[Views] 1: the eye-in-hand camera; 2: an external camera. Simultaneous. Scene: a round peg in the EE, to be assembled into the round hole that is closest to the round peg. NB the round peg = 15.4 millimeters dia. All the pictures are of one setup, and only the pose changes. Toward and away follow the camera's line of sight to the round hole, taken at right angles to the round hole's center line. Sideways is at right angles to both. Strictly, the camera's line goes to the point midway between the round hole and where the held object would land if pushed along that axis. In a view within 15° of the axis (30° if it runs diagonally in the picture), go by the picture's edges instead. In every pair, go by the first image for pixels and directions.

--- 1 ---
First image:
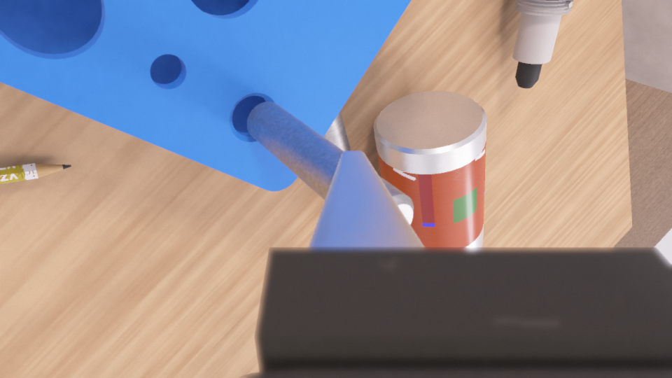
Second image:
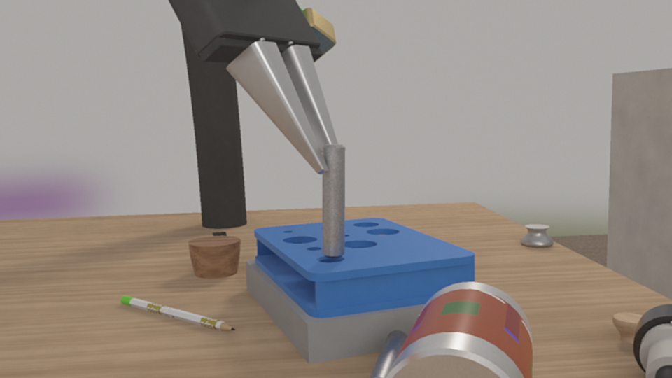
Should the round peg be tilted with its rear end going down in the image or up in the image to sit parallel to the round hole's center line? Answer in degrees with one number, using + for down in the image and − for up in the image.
2

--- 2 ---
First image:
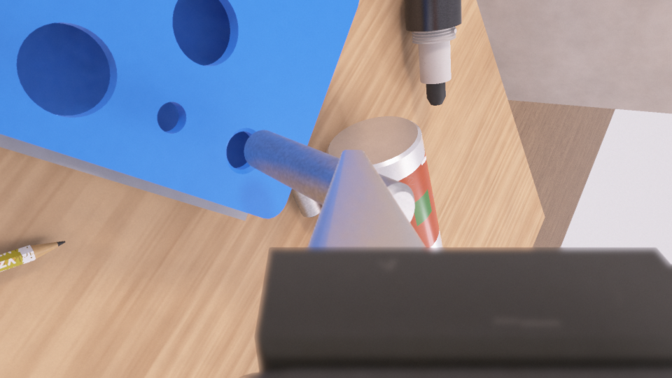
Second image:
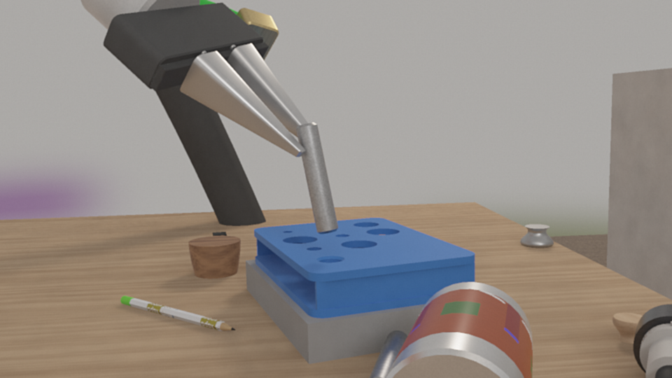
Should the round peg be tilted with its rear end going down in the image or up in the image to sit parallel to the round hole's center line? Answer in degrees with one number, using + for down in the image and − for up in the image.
-6
